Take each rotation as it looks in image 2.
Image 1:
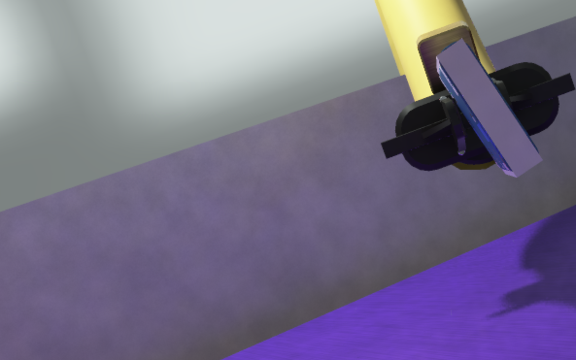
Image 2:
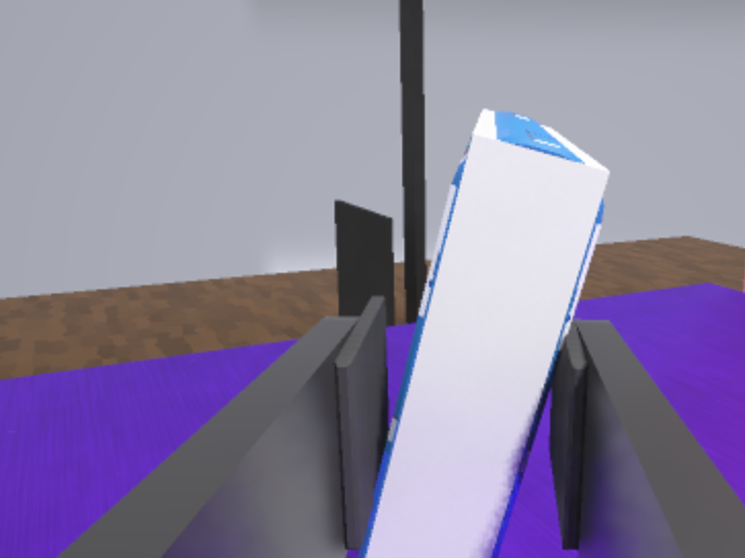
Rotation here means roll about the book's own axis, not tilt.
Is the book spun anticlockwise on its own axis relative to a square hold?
No

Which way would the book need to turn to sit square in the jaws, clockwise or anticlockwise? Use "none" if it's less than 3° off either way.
Anticlockwise

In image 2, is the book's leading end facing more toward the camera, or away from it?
Away
